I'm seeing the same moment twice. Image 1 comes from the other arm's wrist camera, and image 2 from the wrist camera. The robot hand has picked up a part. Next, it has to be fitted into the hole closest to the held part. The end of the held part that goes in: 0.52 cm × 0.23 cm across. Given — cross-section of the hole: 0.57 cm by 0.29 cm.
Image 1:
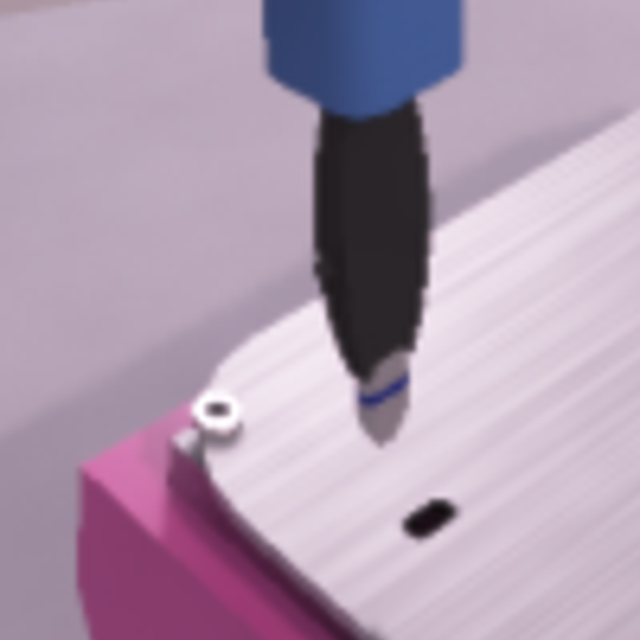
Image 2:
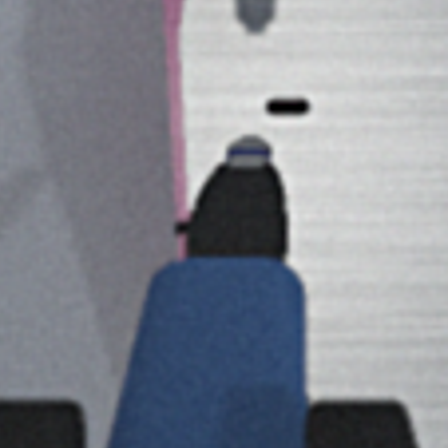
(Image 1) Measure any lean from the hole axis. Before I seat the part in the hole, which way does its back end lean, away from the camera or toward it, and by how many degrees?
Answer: Away from the camera, by 7 degrees.
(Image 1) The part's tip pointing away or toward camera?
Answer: toward
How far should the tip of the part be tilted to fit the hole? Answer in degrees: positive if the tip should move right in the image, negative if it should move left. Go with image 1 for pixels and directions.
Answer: -11°
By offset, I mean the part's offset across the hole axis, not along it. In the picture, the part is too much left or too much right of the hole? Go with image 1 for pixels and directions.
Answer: Too much left
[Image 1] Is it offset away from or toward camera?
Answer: Toward
